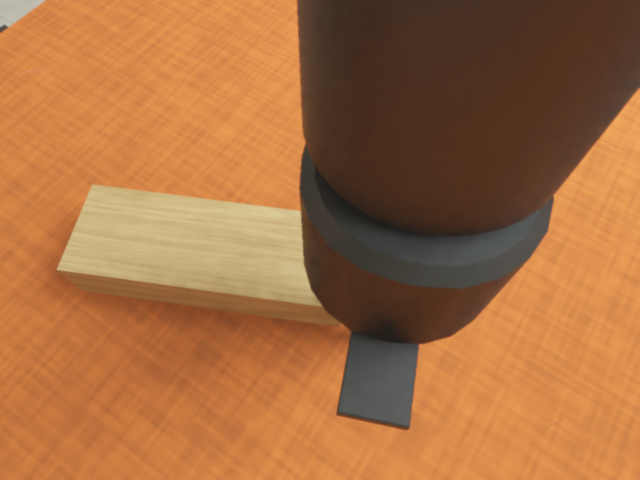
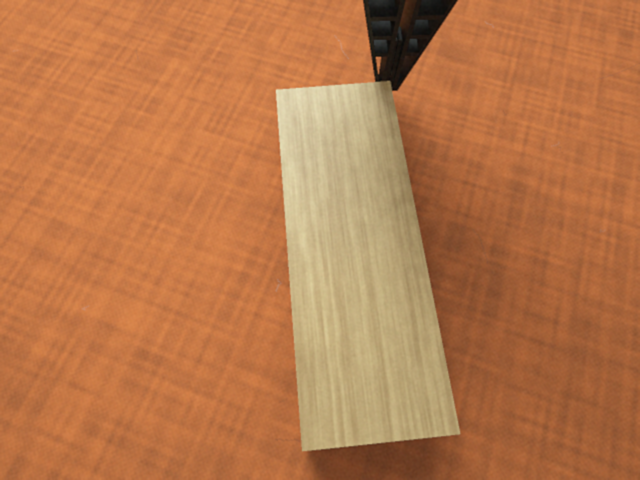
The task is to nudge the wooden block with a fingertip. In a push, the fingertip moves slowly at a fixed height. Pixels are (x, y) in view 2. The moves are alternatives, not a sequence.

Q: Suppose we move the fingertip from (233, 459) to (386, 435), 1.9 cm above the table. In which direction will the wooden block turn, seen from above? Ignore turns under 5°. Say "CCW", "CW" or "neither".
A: CCW

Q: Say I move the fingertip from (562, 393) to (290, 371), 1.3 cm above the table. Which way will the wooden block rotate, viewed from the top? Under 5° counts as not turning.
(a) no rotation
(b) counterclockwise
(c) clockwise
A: c

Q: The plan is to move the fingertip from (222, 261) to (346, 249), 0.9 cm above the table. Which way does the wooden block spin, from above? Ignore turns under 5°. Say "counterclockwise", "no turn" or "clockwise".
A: no turn

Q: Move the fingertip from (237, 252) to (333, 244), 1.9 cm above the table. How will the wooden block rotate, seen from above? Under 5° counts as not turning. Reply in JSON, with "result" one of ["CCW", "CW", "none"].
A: {"result": "none"}

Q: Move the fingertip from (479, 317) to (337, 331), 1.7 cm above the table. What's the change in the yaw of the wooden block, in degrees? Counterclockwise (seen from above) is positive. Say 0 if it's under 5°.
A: -29

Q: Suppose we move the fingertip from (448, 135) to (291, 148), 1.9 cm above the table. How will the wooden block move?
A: It slides, and turns counterclockwise by about 35° (seen from above).

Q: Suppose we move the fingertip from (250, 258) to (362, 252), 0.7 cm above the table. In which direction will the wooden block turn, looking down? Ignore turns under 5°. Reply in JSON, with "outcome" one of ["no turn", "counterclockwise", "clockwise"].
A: {"outcome": "no turn"}

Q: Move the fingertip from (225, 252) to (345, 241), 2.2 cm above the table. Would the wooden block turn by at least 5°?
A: No

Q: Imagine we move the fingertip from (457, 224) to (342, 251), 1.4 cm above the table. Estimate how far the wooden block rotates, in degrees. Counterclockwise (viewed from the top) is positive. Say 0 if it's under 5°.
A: 0
